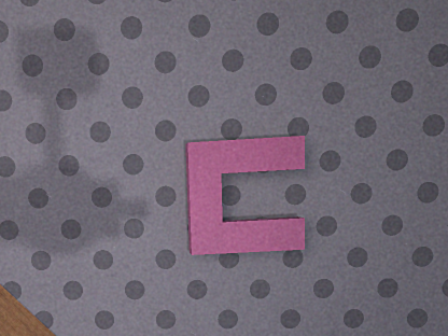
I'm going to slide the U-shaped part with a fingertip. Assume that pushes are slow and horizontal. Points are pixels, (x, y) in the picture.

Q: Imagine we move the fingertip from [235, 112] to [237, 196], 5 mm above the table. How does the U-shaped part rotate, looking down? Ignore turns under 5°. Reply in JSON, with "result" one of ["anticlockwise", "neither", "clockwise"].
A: {"result": "neither"}
